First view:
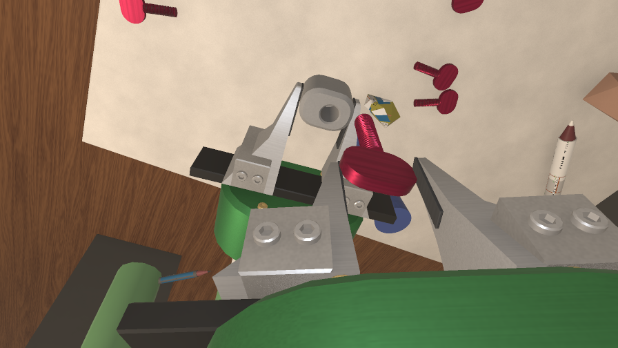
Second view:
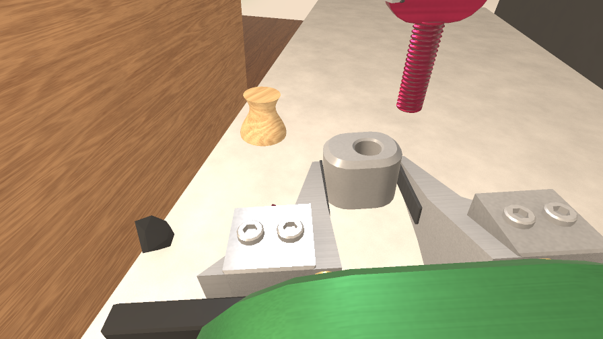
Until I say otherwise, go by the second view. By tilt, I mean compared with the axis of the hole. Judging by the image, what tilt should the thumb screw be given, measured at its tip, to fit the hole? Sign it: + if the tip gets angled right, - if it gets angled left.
3°
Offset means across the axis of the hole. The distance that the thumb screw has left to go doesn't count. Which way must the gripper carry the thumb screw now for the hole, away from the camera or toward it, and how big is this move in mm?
Toward the camera, 9.4 mm.
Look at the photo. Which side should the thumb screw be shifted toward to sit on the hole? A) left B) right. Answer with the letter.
A
